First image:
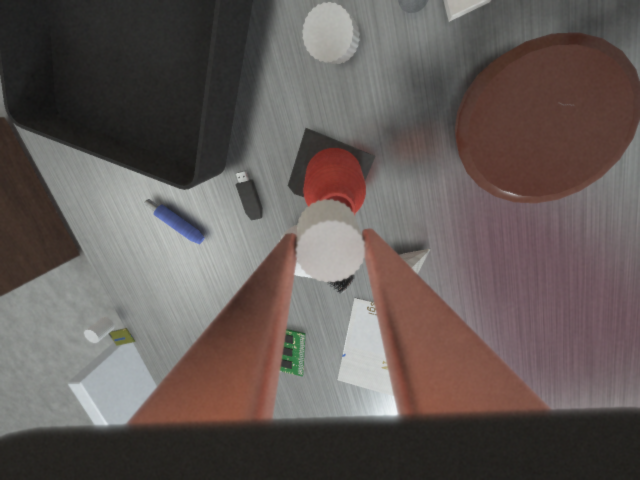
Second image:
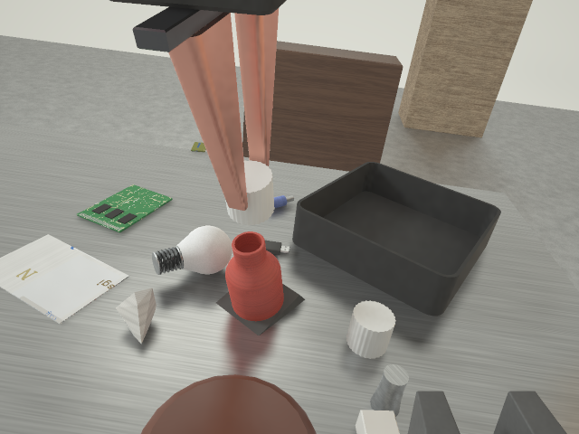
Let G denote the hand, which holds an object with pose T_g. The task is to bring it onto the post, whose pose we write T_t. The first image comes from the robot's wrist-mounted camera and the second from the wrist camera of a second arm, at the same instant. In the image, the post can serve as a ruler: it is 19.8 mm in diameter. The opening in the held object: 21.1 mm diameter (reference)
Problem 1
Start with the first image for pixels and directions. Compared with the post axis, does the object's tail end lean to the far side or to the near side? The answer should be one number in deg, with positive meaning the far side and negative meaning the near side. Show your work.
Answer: If it were straight, the object would be seen about 27° from end-on
It's seen about 24° from end-on
Its tail end leans 27 - 24 = 3° to the near side, so its leading end points to the far side
Answer: -3
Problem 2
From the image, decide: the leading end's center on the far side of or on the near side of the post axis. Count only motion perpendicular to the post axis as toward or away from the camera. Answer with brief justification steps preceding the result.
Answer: The first image: leading end at (327, 227), post at (336, 210)
The second image: leading end at (251, 208), post at (248, 242)
Let g be the gap along the axis, d the offset away from the first image's camera, and s the offset to the right in the first image
s ≈ -4.5 mm
In the first image it looks 7.0 mm out along the axis: 0.41 g + 0.91 d + 0.03 s = 7.0
In the second image it looks 18.5 mm out along the axis: 0.71 g + 0.35 d - 0.61 s = 18.5
Solving: g = 23.6 mm, d = -2.8 mm
Answer: near side
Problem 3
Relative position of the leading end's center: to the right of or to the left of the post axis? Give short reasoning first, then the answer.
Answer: Leading end at (327, 227), post at (336, 210)
Gap along the axis ≈ 23.7 mm
Pushed straight on, it lands at (326, 206)
Its miss has a component of 9.0 px left
Scale that way ≈ 2.02 px/mm
Offset = 9.0 / 2.02 = 4.5 mm
Answer: left
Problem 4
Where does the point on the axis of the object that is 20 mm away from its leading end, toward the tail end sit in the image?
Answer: (330, 248)
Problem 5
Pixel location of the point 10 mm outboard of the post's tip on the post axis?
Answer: (336, 219)
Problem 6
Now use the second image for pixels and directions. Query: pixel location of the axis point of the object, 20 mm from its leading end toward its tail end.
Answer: (247, 181)
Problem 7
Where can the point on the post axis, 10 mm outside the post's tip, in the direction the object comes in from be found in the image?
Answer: (246, 230)
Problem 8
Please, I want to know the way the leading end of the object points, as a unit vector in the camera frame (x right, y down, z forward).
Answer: [0.01, 0.69, 0.72]
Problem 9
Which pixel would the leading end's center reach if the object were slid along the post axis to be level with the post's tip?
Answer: (255, 238)
